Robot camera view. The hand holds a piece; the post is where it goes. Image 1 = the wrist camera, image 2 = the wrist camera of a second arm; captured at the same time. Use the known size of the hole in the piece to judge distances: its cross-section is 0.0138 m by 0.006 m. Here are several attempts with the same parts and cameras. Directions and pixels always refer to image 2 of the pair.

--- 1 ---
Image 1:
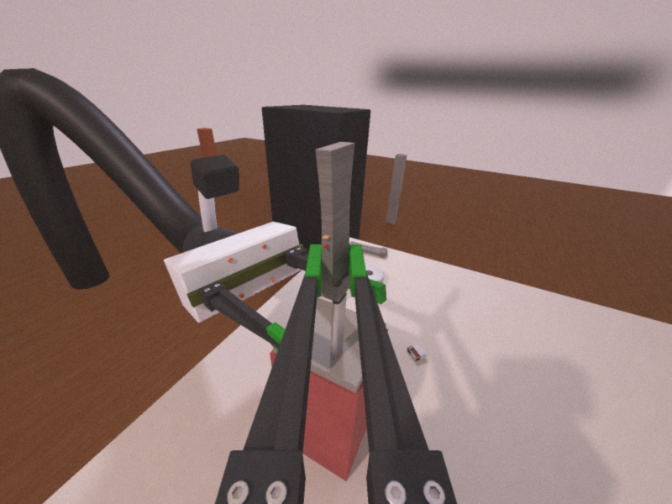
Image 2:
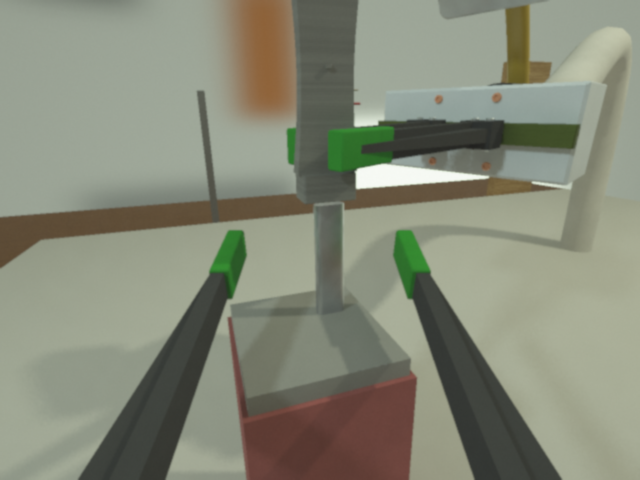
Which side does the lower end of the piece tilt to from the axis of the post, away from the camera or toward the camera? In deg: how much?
2° away
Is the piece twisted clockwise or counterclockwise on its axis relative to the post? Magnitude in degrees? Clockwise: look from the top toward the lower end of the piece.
0°
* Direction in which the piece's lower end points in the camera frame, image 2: [0.01, 0.94, 0.35]

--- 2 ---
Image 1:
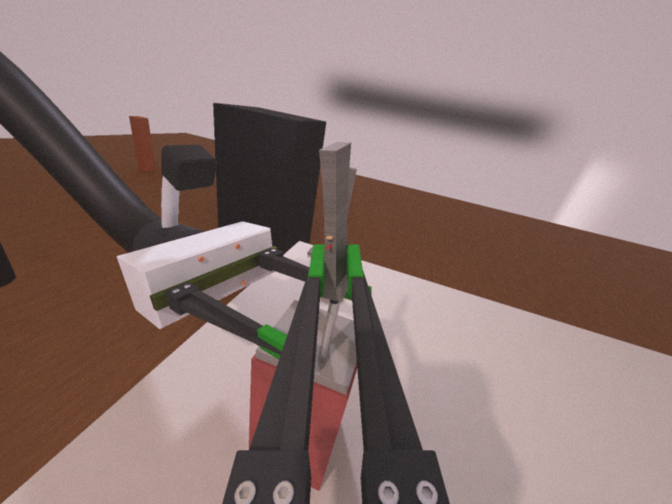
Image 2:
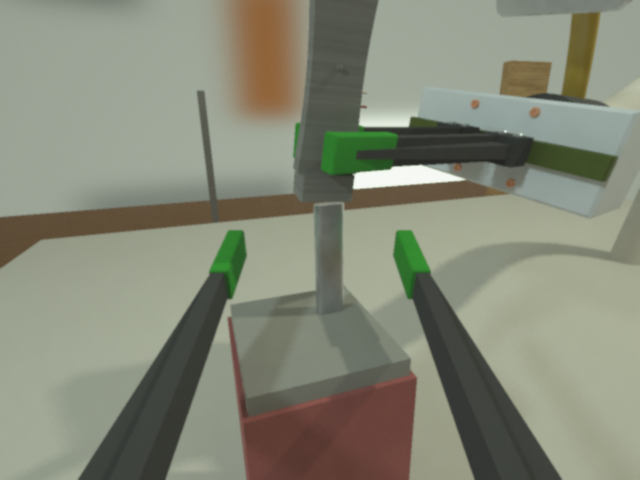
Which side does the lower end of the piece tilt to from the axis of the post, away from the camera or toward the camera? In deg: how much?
7° away
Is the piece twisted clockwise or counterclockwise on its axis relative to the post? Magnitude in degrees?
0°
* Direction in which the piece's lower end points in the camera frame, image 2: [-0.10, 0.90, 0.42]

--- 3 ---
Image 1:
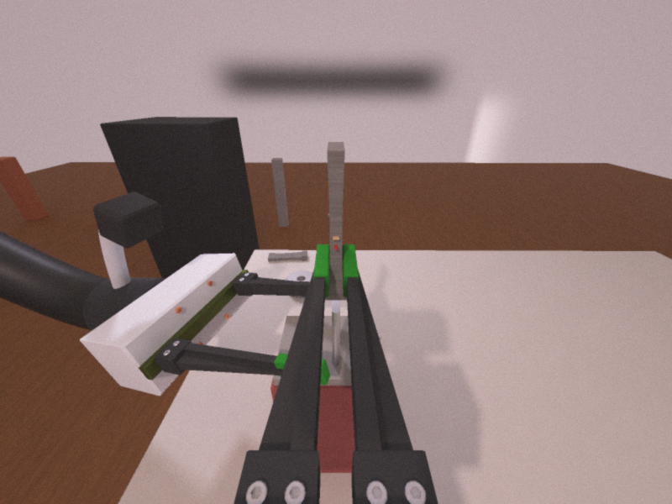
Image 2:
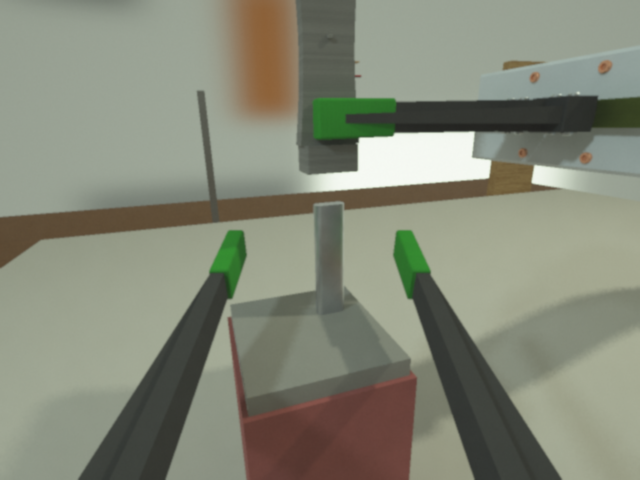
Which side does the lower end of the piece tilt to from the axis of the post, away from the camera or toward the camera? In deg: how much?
0°
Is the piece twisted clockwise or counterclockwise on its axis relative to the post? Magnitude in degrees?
0°
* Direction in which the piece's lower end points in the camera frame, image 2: [0.02, 0.95, 0.31]
